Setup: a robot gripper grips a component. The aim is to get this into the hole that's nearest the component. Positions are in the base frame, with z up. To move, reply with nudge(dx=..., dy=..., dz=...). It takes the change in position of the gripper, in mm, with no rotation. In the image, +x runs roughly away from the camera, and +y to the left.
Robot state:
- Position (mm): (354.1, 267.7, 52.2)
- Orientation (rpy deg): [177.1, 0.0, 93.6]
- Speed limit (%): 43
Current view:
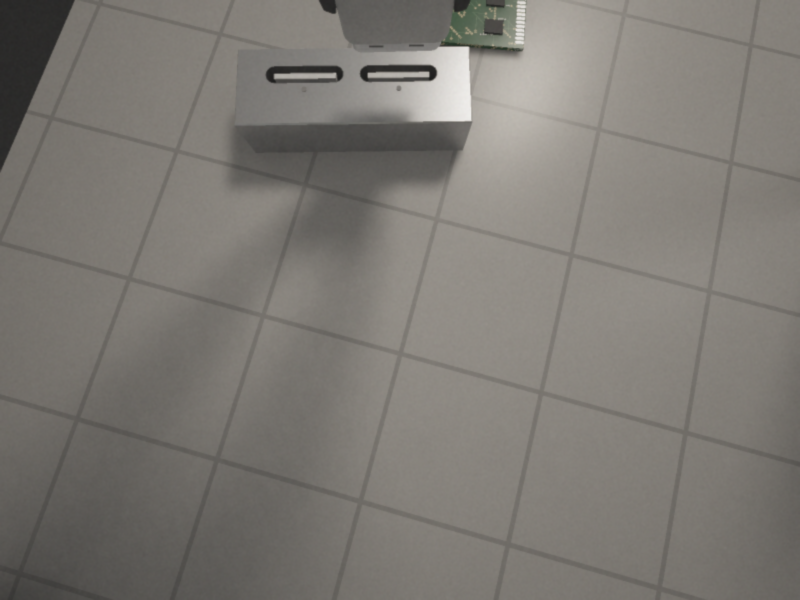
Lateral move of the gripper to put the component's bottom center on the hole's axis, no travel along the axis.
nudge(dx=3.8, dy=-0.5, dz=0.0)
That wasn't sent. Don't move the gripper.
nudge(dx=0.0, dy=0.0, dz=0.0)
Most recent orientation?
[177.1, 0.0, 93.6]
